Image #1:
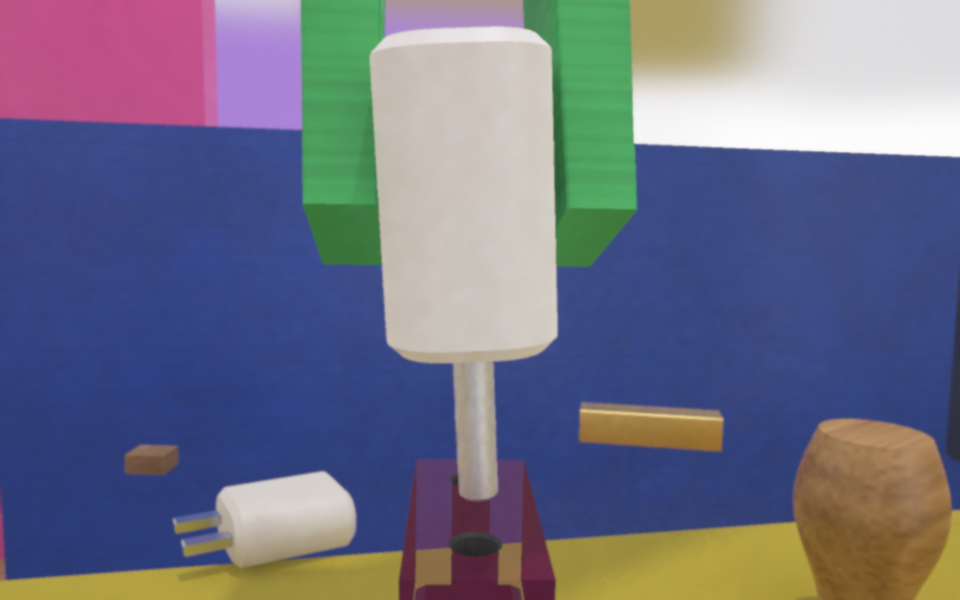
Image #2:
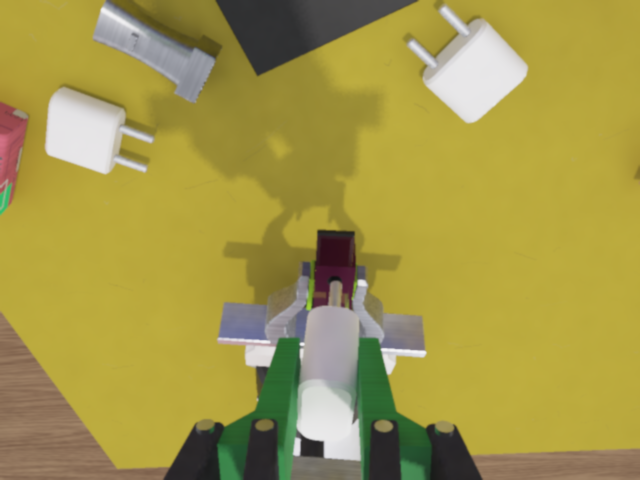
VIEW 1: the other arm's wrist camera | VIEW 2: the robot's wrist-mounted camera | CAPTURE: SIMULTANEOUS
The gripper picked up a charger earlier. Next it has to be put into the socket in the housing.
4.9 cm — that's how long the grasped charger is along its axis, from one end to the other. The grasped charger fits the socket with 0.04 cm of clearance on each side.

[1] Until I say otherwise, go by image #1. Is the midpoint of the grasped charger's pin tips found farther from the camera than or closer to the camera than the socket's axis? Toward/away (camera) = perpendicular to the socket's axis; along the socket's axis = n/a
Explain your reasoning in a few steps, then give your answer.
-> Image #1: tip at (476, 462), socket at (473, 508)
Image #2: tip at (334, 300), socket at (333, 298)
Let g be the gap along the axis, d the offset away from image #1's camera, and s the offset to the right in image #1
s ≈ 0.3 mm
In image #1 it looks 5.5 mm out along the axis: 0.92 g + 0.39 d = 5.5
In image #2 it looks 0.9 mm out along the axis: 0.72 g - 0.69 d + 0.06 s = 0.9
Solving: g = 4.5 mm, d = 3.4 mm
So: Farther
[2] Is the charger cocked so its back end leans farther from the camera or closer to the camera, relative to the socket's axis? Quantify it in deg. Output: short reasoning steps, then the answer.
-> If it were straight, the charger would be seen about 70° from end-on
It's seen about 68° from end-on
Its back end leans 70 - 68 = 2° closer to the camera, so its tip points farther from the camera
So: 2° closer
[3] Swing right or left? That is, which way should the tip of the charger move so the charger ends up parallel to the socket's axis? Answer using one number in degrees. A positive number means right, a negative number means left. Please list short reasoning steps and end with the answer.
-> Tip at (476, 462)
30 mm back along its center line: (466, 224)
If it were straight, that would be at (480, 224)
The difference has a component of 14.0 px left
At about 8.33 px/mm, that's 14.0 / 8.33 = 1.7 mm
Its back end leans asin(1.7 / 30) = 3° that way, so its tip points right
So: -3
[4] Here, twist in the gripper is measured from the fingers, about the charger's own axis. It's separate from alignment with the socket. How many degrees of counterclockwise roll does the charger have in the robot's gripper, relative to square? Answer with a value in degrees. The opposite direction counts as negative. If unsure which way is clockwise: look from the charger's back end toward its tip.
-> -4
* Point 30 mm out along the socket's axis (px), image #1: (477, 263)
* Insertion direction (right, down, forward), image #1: [-0.02, 0.99, 0.13]
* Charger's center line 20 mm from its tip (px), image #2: (331, 341)
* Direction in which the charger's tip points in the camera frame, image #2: [0.09, -0.66, 0.74]
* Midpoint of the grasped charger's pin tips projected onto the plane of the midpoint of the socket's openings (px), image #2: (334, 292)
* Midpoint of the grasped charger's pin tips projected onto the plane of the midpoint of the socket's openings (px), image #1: (475, 497)
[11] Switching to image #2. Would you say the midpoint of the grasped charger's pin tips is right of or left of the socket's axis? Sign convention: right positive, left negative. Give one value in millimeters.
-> 0.6
